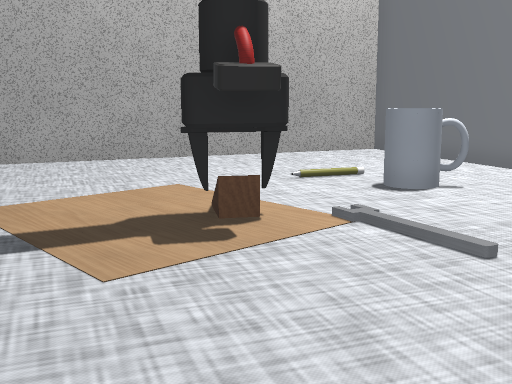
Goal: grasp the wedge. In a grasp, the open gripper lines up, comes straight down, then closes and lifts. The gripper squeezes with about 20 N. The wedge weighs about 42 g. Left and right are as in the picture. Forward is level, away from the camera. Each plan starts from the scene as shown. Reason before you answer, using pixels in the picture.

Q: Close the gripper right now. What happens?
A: Open fingertips: [208, 190] and [262, 188]
Their height above the table: 25 mm
Way in: clear.
The fingers overlap it by 8 mm from their tips.
Width at the pads: 42 mm
Once gripped, the pads press on it head-on.
Weight: about 42 g
Center of mass: [235, 199], 3 mm horizontally from the middle of where it's gripped
The pads can hold that.
Answer: It's held firmly, and lifts cleanly.

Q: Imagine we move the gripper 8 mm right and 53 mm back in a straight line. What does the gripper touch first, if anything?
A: Path of the gripper's tip: [235, 189] to [241, 198]
Height above the table: 25 mm to 25 mm
Nothing is in the way.
Answer: Nothing
